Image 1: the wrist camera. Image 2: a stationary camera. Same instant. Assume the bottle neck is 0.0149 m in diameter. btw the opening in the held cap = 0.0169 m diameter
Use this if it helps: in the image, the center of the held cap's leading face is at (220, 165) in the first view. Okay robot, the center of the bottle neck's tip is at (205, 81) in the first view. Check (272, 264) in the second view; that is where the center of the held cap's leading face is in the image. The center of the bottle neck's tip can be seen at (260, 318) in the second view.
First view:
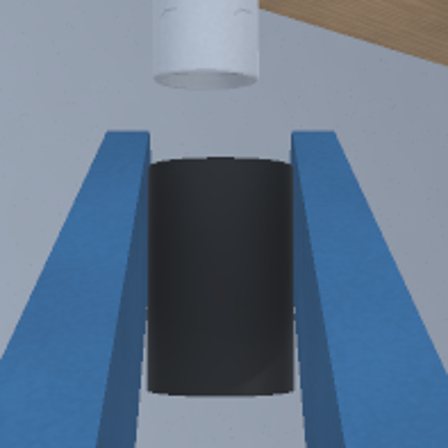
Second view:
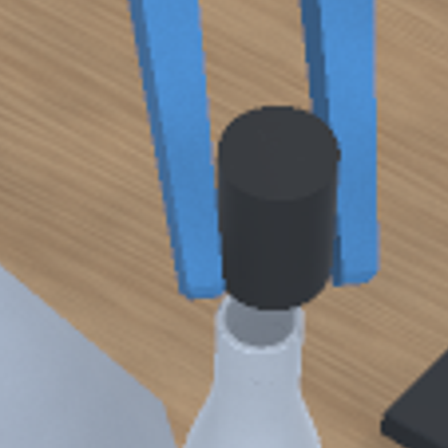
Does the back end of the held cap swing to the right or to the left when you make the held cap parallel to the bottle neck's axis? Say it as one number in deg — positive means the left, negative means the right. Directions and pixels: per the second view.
0

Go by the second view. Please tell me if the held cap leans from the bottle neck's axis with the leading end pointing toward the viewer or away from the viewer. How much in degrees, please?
0 degrees

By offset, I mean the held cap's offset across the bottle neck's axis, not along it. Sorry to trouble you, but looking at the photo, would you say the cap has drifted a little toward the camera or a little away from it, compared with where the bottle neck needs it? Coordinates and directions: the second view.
away

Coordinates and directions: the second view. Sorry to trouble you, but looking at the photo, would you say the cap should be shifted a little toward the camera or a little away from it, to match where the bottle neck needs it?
toward
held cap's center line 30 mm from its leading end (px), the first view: (220, 386)
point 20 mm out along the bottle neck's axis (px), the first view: (205, 222)
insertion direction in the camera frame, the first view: [0.00, -0.99, 0.11]
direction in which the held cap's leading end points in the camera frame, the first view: [0.00, -0.99, 0.11]
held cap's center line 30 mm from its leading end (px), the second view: (278, 154)
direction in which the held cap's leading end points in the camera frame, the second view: [-0.02, 0.62, 0.79]
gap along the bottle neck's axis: 12.3 mm
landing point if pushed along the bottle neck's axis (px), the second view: (270, 307)
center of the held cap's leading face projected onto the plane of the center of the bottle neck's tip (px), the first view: (220, 78)

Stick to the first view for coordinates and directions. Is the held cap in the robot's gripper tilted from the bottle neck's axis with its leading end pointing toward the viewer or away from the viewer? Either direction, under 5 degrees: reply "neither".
neither
